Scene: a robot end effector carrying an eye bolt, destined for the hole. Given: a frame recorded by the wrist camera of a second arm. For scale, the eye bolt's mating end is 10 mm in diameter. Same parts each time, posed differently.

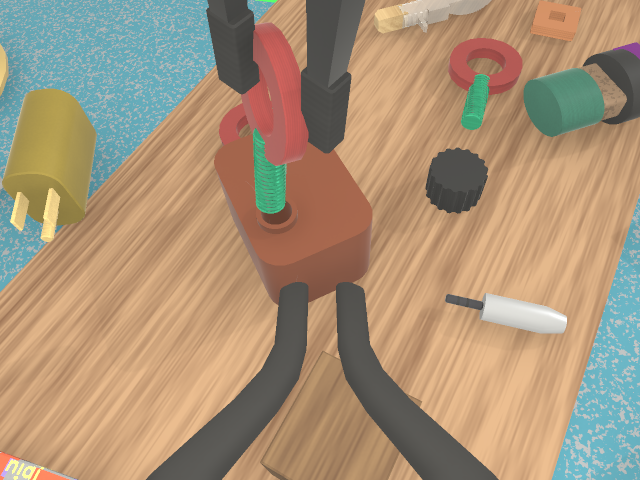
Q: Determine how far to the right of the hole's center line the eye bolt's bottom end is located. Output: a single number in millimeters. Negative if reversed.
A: -1
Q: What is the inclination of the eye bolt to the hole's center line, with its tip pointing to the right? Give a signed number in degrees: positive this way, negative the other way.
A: -8
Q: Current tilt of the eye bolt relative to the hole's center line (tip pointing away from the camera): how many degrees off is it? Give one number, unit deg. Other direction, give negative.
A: -6
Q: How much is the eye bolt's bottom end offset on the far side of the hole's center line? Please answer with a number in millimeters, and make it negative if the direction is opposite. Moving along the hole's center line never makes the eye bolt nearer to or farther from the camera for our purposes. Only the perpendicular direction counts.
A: -4

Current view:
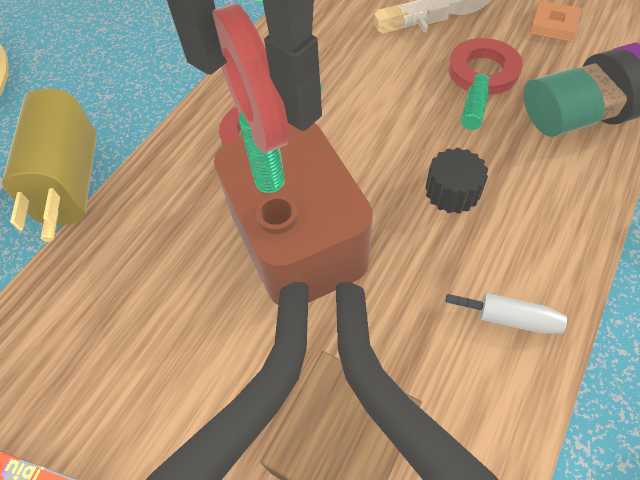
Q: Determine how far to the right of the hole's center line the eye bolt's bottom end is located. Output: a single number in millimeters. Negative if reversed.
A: 0
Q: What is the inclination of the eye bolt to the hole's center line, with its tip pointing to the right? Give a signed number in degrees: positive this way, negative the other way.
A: 0
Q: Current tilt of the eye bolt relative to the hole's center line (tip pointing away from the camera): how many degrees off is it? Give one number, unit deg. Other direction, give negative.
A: 0
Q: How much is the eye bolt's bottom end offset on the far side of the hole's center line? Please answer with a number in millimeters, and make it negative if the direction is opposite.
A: 0

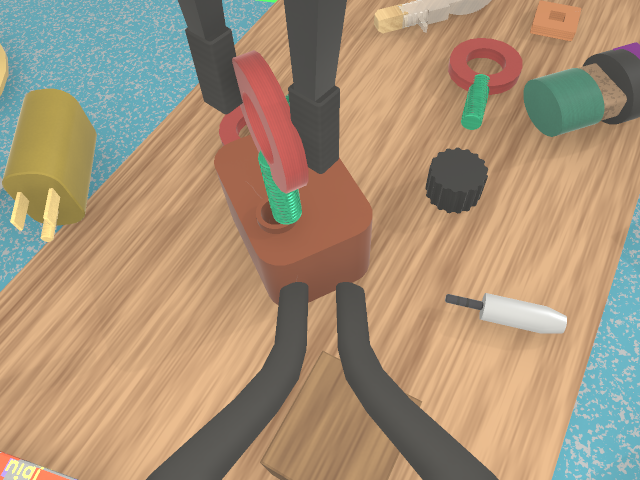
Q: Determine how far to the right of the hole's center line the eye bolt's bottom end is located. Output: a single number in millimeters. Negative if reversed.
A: 4
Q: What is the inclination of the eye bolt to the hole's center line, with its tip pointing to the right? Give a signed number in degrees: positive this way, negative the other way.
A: 1
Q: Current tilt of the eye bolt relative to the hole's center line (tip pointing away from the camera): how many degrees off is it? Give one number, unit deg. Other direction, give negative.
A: 0
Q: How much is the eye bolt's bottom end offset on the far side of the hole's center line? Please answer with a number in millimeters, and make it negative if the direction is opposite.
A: -8

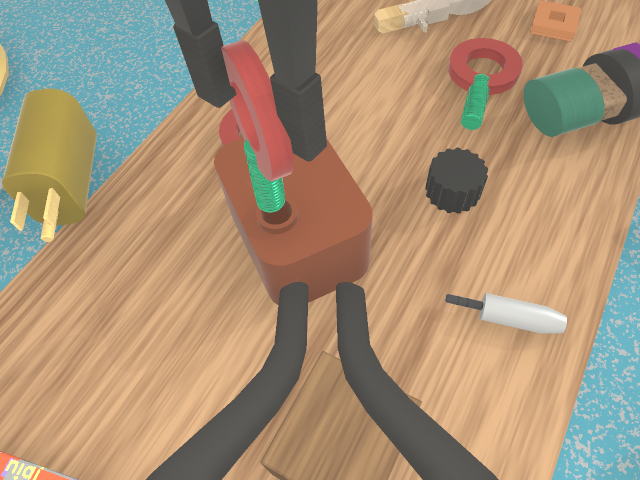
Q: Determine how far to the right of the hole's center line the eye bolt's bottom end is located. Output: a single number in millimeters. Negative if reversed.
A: -1
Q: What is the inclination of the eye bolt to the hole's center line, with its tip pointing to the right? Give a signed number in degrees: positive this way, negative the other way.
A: -1
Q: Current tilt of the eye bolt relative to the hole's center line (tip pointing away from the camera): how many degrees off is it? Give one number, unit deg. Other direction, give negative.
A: 2
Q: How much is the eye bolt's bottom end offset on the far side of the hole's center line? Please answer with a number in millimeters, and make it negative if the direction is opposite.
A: -1
